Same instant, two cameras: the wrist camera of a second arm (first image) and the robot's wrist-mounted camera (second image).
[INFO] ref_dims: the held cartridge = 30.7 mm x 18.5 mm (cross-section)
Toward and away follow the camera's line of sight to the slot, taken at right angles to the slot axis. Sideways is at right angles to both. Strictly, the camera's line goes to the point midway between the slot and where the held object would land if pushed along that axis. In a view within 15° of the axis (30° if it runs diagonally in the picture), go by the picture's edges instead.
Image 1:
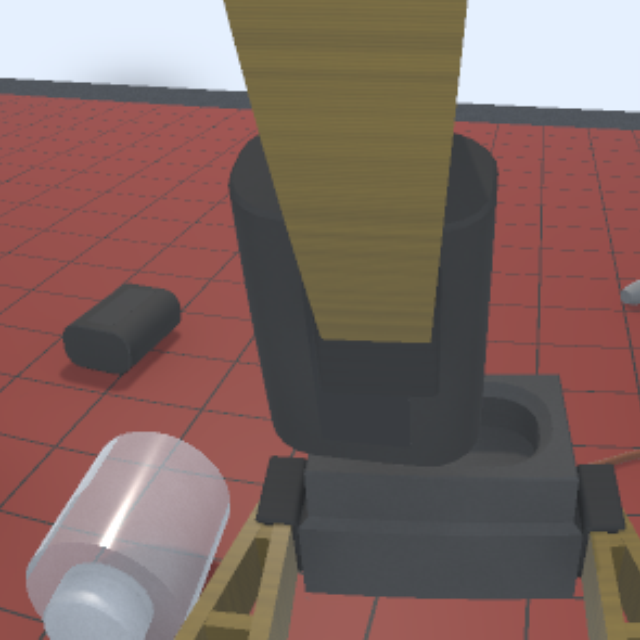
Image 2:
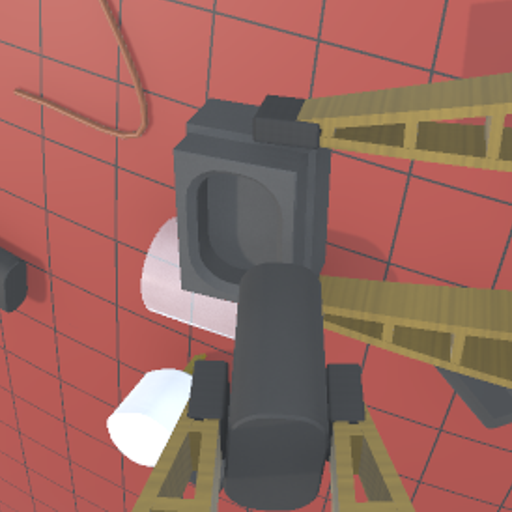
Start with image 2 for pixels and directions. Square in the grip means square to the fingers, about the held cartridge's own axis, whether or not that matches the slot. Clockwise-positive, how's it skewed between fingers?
+4.2°
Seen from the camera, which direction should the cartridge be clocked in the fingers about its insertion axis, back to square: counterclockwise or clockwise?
counterclockwise
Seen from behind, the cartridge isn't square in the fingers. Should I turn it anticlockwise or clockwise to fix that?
anticlockwise
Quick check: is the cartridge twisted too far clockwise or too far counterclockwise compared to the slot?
clockwise
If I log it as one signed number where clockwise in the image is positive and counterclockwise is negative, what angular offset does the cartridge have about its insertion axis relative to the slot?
4.2°
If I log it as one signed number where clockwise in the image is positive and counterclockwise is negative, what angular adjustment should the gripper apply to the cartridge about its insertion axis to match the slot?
-4.2°
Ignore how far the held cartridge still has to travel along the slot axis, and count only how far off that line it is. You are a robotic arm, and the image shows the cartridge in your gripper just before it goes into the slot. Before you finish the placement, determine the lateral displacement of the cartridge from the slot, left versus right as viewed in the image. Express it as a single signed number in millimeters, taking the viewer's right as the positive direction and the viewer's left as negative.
+18.0 mm
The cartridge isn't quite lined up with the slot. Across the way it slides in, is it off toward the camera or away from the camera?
away
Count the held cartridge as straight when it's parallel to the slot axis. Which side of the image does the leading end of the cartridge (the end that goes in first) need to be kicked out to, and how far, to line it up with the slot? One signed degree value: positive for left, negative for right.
-15.9°
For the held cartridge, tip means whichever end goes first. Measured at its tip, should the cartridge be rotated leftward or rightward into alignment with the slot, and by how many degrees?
Rightward, 15.9°
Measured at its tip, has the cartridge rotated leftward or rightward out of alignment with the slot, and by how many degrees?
Leftward, 15.9°
